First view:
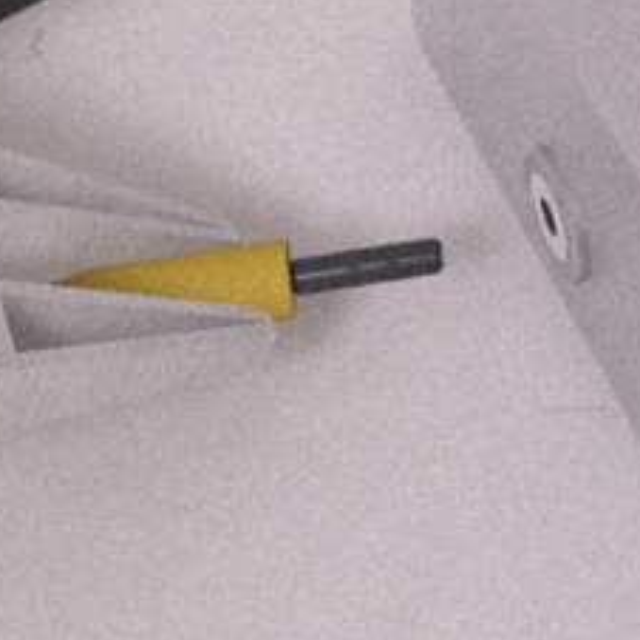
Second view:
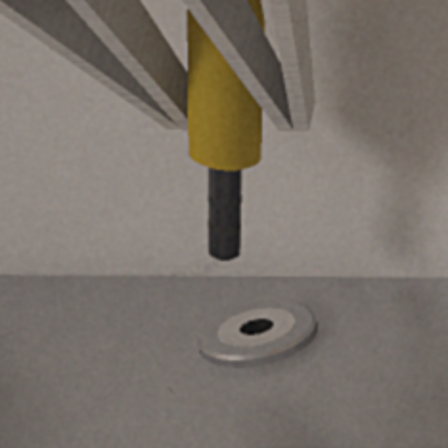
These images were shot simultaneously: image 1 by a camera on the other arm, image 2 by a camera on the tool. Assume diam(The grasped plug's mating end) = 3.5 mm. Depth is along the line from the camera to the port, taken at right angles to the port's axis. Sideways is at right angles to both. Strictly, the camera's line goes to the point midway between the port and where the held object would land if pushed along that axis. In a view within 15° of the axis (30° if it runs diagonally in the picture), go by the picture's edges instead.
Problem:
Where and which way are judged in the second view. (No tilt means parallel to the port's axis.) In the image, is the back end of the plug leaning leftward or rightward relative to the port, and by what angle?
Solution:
Rightward, 13°
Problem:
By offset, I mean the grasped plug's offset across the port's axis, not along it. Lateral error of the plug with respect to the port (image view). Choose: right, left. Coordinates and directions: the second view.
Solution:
Left
